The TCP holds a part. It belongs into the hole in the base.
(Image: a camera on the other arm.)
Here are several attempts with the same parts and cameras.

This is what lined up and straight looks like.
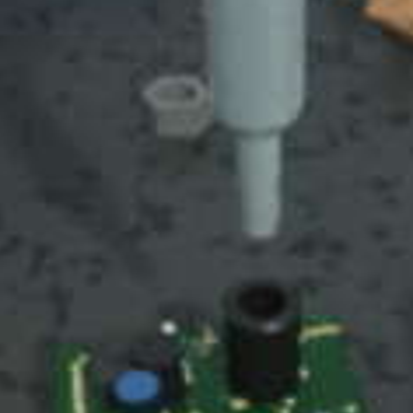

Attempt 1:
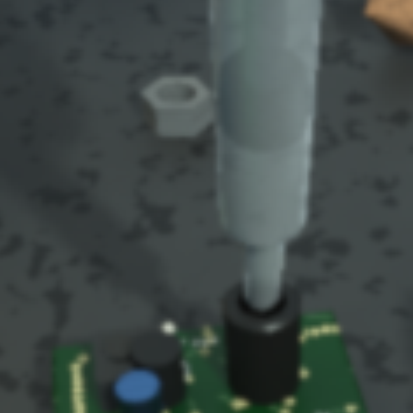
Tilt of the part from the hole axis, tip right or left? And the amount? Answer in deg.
left, 1.3 degrees
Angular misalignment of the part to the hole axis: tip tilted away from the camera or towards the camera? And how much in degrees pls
away, 13.5 degrees
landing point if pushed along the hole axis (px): (262, 299)

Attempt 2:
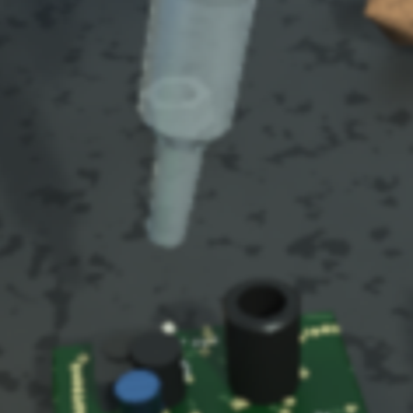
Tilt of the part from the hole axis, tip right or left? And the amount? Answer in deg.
left, 12.3 degrees
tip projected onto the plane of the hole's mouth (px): (174, 310)

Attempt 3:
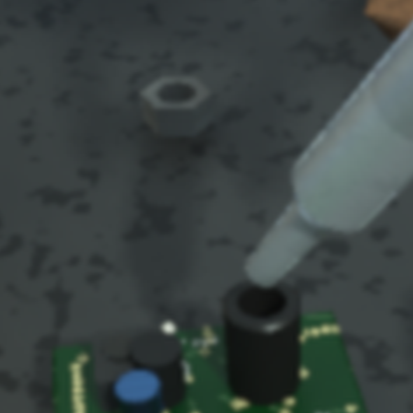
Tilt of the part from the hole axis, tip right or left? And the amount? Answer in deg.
left, 28.2 degrees
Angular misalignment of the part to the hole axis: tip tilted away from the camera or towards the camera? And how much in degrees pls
away, 15.9 degrees
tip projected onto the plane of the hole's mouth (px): (262, 324)

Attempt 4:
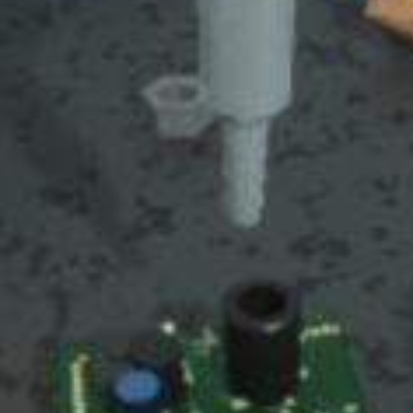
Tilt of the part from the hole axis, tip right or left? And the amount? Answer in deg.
left, 2.4 degrees
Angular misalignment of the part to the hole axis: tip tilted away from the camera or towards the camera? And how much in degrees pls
away, 0.1 degrees
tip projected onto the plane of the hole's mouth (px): (246, 285)

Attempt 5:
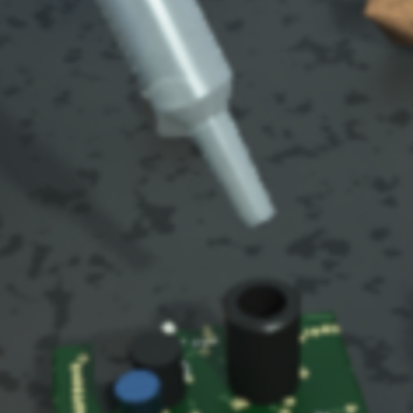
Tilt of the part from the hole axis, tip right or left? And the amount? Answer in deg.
right, 25.3 degrees
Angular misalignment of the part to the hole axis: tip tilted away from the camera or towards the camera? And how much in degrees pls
towards, 21.0 degrees
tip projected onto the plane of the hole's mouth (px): (261, 291)
